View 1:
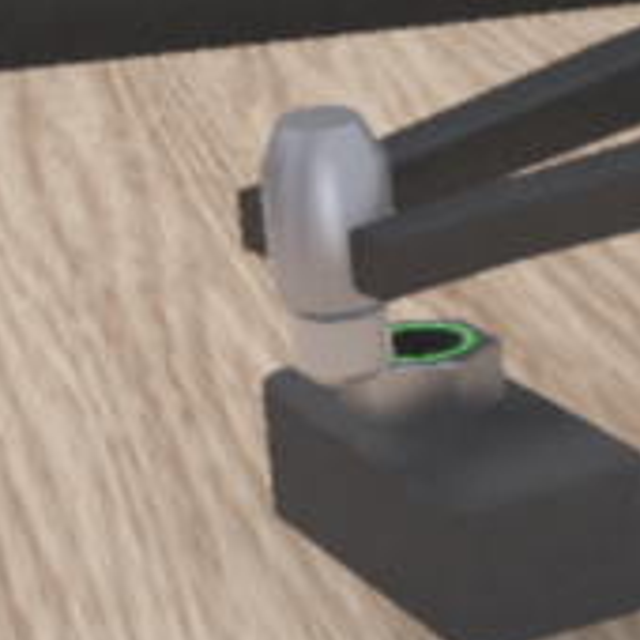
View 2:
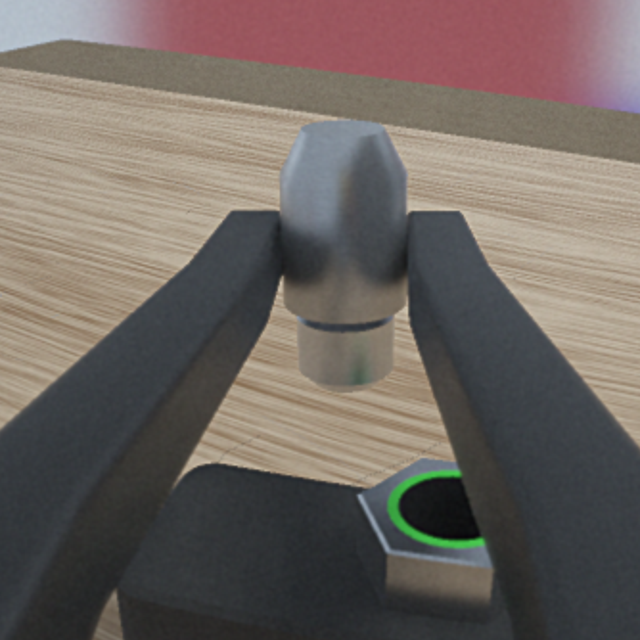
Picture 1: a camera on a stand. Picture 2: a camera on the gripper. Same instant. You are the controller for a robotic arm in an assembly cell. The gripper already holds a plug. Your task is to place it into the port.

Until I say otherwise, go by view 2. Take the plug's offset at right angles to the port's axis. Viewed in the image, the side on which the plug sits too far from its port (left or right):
Left
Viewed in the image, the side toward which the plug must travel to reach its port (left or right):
Right
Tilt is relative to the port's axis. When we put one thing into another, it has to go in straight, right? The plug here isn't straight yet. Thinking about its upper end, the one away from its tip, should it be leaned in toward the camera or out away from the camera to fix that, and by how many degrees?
In toward the camera, 2 degrees.
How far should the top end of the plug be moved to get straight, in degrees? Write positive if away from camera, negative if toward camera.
-2°
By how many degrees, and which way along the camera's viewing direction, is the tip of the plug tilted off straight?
2° toward the camera
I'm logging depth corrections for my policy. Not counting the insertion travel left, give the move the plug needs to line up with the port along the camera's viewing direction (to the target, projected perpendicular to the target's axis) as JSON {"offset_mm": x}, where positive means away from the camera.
{"offset_mm": -27.4}
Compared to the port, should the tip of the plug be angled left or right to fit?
Left.
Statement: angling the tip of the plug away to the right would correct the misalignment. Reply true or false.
false
